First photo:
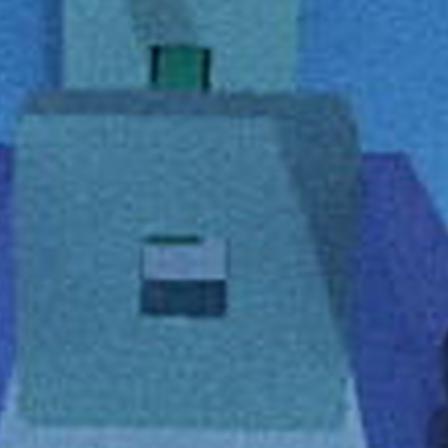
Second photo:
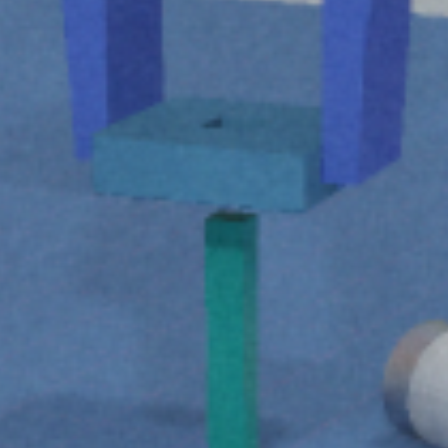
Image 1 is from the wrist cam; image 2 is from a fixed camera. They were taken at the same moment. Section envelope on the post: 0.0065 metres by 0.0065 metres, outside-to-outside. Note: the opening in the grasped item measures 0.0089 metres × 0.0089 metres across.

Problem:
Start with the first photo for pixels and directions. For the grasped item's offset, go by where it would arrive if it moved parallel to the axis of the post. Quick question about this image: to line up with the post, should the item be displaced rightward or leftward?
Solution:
It should be displaced leftward.
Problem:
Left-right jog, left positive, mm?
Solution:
1.2 mm
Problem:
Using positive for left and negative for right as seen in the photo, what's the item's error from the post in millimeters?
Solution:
-1.2 mm
